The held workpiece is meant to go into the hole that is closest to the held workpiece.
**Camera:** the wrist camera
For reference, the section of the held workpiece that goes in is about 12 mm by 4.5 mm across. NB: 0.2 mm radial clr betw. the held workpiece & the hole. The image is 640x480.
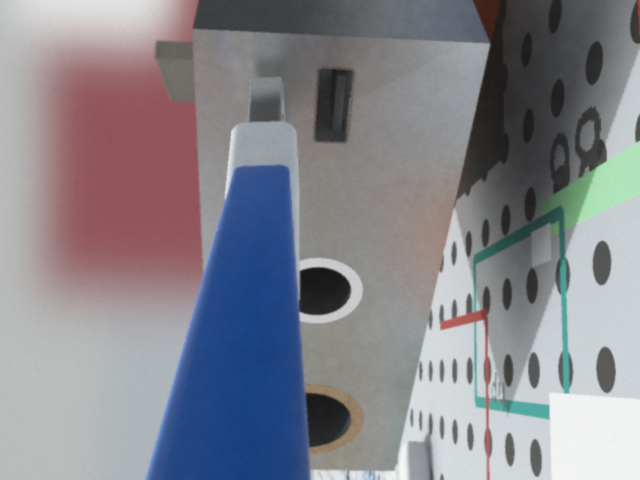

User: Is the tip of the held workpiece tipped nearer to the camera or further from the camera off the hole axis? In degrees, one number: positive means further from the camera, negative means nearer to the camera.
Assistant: -4.3

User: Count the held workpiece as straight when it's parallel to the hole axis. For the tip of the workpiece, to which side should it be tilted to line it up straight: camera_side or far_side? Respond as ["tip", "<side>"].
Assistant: ["tip", "far_side"]

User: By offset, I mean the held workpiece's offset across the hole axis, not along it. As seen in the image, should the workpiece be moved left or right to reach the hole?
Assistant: Right

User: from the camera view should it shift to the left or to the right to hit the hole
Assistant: to the right

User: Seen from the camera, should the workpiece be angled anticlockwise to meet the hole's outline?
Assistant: No

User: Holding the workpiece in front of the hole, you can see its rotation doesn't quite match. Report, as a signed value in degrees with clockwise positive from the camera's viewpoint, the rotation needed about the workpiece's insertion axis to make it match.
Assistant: +4.8 degrees

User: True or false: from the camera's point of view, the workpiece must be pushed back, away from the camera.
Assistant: True

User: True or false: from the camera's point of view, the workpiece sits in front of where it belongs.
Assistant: True
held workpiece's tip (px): (269,111)
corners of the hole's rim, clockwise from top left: (319,68), (353,69), (346,142), (314,140)
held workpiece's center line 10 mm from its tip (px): (267,154)
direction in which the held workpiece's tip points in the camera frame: [-0.02, -0.71, 0.71]
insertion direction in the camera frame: [-0.02, -0.65, 0.76]
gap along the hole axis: 2.3 mm
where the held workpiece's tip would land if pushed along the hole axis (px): (269,103)
